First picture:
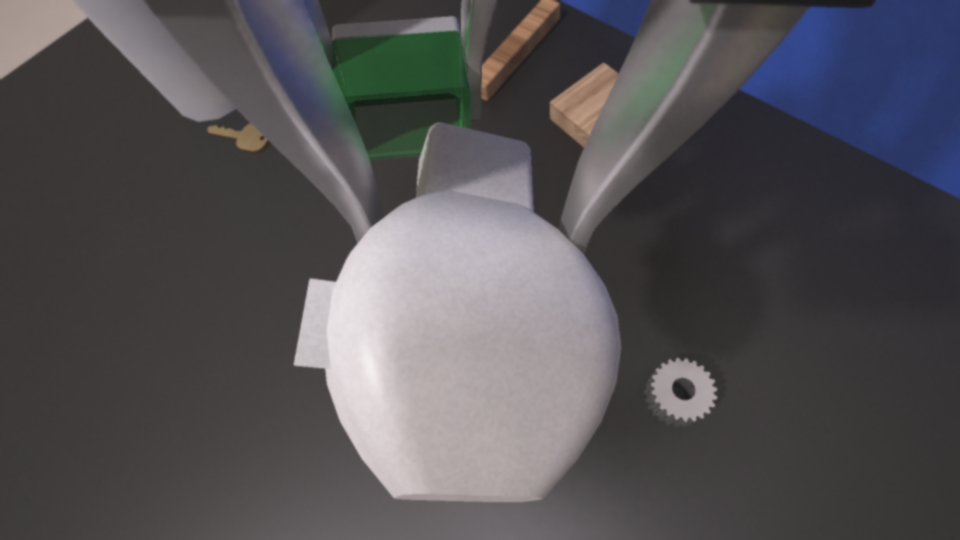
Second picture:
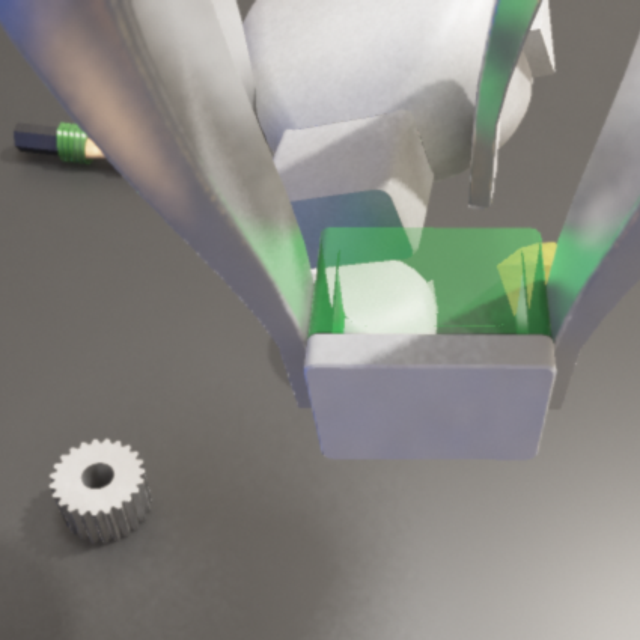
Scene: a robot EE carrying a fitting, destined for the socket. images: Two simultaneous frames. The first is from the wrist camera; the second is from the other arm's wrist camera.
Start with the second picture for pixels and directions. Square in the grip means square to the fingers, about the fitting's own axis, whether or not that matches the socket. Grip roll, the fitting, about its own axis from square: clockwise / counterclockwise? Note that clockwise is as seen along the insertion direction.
clockwise
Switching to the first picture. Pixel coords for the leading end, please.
(473, 152)
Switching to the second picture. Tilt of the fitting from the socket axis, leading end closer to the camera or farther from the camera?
farther
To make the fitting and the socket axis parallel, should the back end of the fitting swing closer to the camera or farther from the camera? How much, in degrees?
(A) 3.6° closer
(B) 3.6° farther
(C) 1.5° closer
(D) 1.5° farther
D
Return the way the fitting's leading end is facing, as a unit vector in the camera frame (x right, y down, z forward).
[-0.14, 0.82, -0.55]
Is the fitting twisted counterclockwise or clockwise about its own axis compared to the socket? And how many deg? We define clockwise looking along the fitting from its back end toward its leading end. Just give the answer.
16.6° clockwise
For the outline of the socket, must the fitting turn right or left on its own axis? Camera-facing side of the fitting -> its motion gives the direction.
right
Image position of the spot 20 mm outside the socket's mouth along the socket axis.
(430, 194)
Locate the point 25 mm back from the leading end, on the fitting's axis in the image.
(366, 132)
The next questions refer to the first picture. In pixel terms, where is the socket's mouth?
(406, 127)
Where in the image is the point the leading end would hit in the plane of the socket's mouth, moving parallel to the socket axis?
(468, 119)
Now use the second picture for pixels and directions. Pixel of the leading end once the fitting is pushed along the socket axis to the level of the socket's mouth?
(330, 280)
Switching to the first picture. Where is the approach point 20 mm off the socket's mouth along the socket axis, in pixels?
(413, 195)
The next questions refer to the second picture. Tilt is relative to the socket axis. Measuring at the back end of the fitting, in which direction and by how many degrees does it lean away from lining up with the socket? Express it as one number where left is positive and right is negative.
-8.0°
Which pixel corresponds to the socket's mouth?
(430, 283)
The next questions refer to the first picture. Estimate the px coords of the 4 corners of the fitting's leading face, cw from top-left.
(433, 120), (530, 143), (508, 180), (420, 161)
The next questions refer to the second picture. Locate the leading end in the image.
(335, 232)
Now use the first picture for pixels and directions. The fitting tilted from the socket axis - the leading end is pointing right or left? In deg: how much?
8.1° right
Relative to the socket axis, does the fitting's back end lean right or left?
left
